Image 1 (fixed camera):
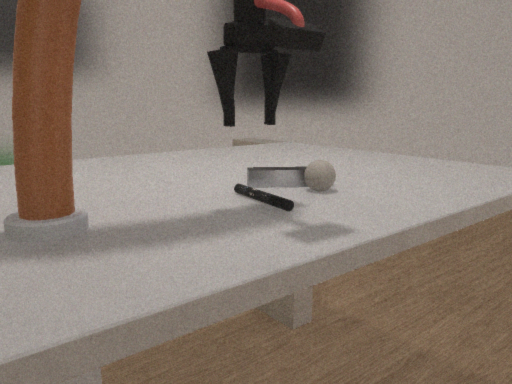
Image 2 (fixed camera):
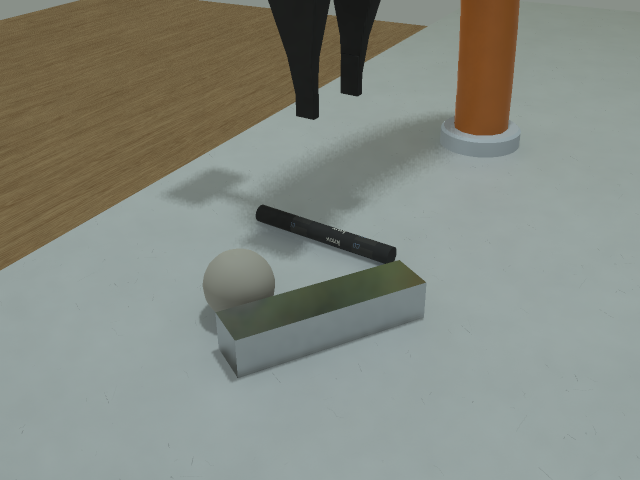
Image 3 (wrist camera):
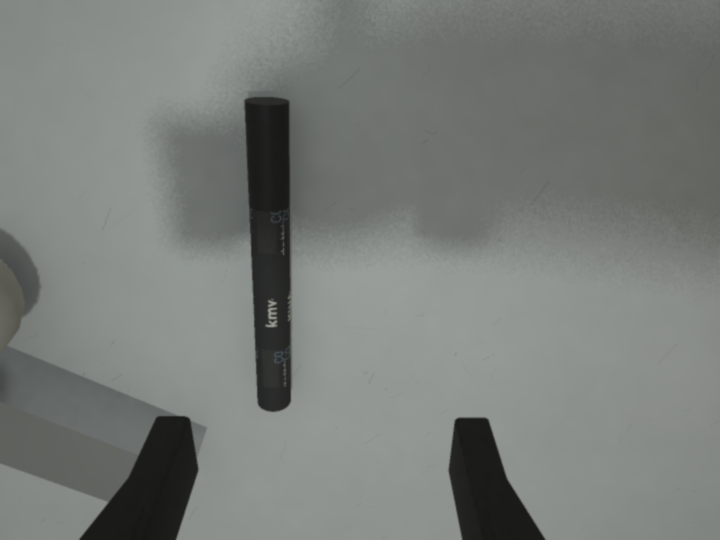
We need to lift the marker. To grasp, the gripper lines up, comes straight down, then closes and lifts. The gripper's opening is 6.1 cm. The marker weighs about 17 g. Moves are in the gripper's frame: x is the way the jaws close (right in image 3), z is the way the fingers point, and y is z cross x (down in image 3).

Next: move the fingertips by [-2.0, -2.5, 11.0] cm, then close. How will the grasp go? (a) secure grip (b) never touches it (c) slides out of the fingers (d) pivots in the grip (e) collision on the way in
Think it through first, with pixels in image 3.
Open fingertips: [208, 189] and [362, 191]
Their height above the table: 0.6 cm
Way in: clear.
The fingers overlap it by 1.1 cm from their tips.
Width at the pads: 1.7 cm
Once gripped, the pads press on it head-on.
Weight: about 17 g
Center of mass: [271, 270], 3.3 cm horizontally from the middle of where it's gripped
The pads can hold that.
Answer: a
